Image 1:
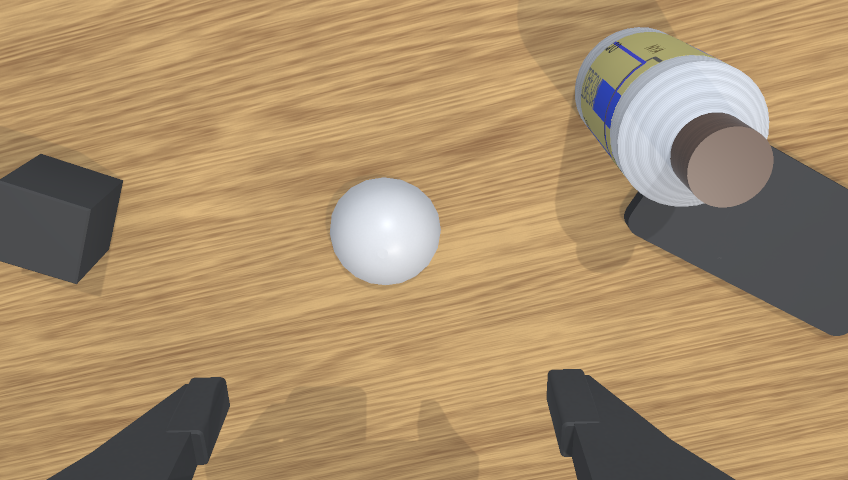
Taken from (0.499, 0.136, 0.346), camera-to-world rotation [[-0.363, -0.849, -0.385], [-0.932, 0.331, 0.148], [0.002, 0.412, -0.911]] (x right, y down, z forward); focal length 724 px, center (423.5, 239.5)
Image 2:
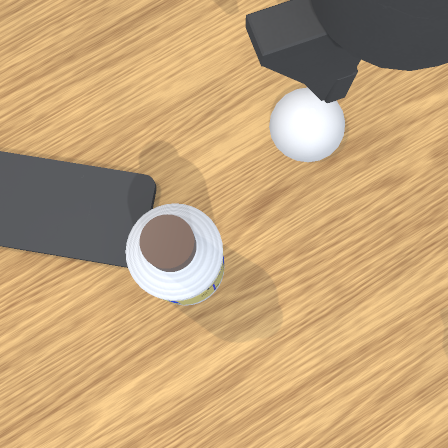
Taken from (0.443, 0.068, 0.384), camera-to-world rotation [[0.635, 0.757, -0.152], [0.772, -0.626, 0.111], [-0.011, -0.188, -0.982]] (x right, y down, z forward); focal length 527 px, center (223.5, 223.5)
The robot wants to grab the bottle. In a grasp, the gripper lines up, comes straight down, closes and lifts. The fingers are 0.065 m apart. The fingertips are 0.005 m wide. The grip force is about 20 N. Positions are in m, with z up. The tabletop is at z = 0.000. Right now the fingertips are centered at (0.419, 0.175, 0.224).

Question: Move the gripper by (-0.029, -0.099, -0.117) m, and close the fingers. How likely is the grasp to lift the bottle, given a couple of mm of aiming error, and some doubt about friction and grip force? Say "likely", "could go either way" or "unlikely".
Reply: likely

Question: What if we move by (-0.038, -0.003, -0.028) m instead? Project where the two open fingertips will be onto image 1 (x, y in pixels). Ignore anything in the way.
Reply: (333, 435) and (584, 429)

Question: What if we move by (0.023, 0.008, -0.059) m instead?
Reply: (217, 203) and (459, 197)

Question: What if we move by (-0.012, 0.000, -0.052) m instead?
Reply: (296, 312) and (531, 306)

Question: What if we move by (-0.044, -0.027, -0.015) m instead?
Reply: (427, 461) and (698, 455)

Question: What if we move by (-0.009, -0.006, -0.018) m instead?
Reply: (289, 367) and (571, 360)
